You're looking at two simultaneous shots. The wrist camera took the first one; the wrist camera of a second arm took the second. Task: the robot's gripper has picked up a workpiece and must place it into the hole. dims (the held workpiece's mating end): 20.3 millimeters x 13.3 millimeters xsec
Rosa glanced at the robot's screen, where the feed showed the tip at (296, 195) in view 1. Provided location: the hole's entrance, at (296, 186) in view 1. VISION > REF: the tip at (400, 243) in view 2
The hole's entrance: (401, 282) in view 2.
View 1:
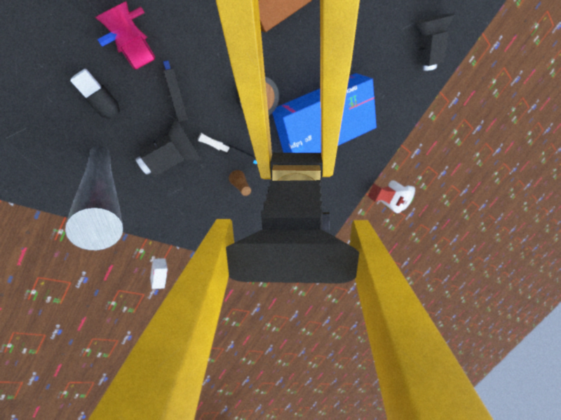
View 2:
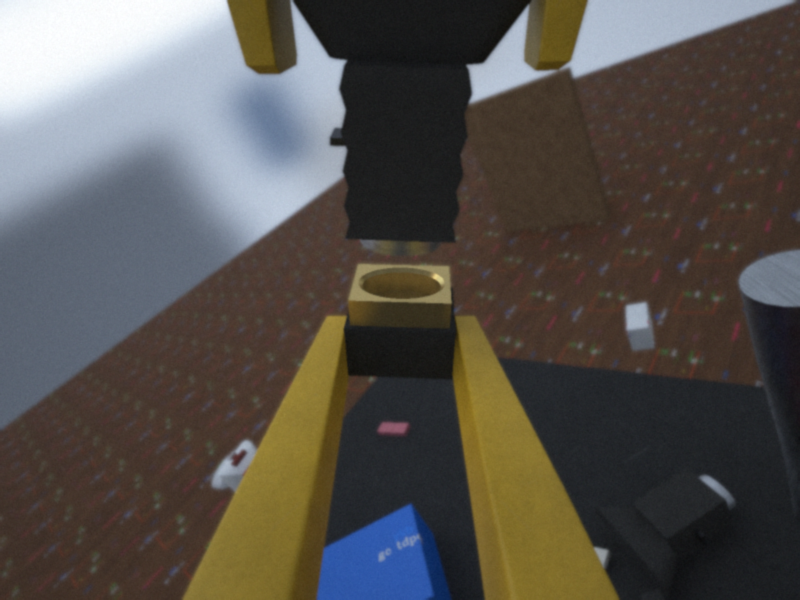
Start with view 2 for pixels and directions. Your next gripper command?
Turn the workpiece 2.4 deg clockwise, as seen from its tail end. Then push it straight in.

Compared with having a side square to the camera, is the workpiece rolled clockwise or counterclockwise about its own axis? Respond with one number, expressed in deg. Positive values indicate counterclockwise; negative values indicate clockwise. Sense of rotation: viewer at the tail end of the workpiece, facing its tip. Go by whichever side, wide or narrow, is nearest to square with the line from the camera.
0.0

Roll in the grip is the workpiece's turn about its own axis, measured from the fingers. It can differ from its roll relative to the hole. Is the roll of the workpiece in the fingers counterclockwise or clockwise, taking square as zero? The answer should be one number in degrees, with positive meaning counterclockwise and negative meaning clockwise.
2.3
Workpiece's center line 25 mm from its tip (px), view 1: (293, 220)
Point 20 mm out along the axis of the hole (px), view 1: (295, 203)
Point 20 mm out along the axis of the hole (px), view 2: (401, 211)
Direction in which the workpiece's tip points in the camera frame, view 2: [-0.03, 0.81, 0.58]
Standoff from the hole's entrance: 11.4 mm
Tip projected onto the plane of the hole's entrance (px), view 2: (400, 282)
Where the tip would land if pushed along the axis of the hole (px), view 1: (296, 186)
